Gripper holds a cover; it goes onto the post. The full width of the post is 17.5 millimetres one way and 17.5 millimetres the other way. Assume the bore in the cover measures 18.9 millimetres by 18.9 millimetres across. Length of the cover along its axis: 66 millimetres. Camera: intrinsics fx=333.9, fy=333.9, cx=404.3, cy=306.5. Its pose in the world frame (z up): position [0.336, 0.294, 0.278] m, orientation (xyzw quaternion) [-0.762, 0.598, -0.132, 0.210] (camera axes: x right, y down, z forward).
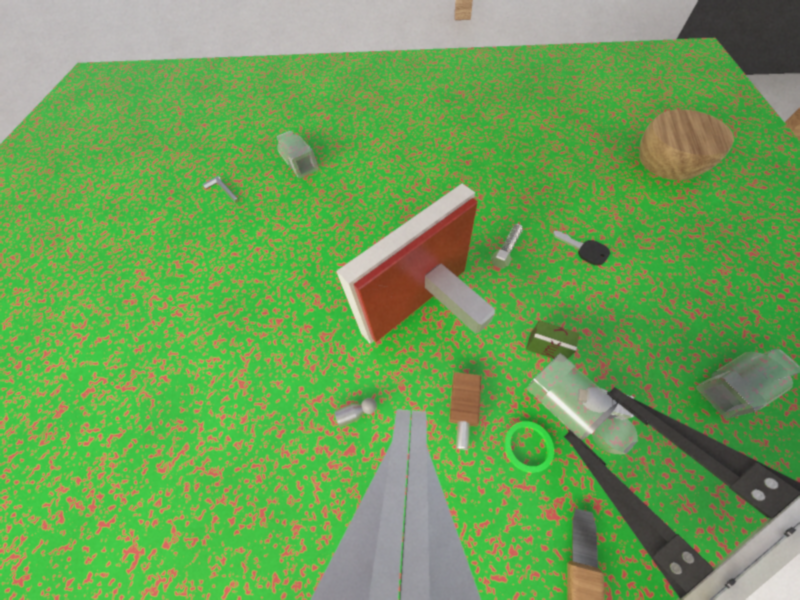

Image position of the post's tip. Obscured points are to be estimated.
(486, 323)
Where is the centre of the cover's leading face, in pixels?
(542, 371)
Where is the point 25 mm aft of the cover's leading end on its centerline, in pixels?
(572, 398)
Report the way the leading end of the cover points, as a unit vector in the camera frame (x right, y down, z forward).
[-0.63, -0.64, 0.44]
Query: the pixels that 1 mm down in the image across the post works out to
1.3
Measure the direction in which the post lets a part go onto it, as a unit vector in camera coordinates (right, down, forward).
[-0.66, -0.65, 0.39]
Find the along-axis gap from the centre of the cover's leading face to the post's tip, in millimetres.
50.9
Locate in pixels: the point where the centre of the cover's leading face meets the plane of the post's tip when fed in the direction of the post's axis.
(488, 323)
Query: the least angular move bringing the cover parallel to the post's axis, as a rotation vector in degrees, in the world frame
[2, -2, 2]
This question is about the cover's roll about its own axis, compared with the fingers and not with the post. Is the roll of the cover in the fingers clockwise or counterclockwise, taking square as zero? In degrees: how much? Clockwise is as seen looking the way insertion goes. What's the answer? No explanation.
18° clockwise
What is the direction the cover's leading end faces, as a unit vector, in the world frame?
[0.59, 0.81, -0.05]
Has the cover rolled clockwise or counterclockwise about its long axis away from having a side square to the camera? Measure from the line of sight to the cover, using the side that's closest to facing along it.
clockwise
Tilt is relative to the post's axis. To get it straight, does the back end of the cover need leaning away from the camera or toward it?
Away from the camera
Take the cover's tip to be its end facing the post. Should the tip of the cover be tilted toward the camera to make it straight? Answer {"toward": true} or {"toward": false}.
{"toward": true}
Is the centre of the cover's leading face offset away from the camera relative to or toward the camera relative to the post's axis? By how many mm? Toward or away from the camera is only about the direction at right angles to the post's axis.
Can't tell exactly from this view: probably between 3.0 mm toward and 14.0 mm away. A closer look or another angle would help.
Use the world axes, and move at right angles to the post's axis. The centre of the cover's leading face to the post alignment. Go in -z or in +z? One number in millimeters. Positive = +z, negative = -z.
5.9
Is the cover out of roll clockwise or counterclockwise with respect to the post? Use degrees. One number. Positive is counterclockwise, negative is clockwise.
5
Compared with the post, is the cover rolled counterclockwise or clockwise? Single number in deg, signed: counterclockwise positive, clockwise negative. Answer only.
5
